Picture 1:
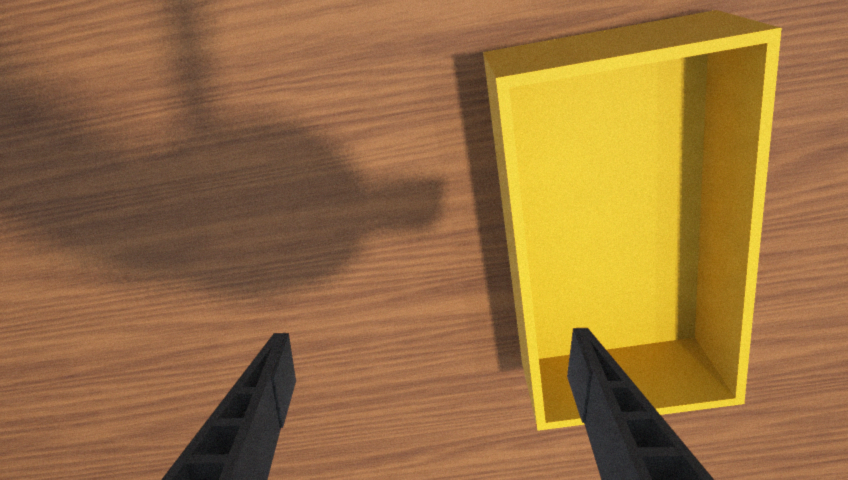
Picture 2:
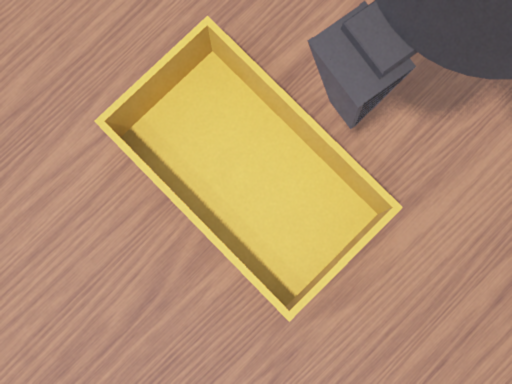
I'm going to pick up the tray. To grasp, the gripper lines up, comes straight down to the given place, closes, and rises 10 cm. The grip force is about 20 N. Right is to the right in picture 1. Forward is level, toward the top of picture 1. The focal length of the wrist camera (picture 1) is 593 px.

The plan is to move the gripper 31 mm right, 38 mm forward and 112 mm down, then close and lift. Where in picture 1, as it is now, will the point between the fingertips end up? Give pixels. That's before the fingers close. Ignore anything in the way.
(504, 101)

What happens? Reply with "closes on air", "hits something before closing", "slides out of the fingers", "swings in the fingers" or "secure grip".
secure grip

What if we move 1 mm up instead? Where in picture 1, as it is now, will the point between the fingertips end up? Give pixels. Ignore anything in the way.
(431, 356)

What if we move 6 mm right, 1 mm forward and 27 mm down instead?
(448, 295)

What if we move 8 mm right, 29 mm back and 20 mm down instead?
(455, 387)

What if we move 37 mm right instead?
(570, 354)
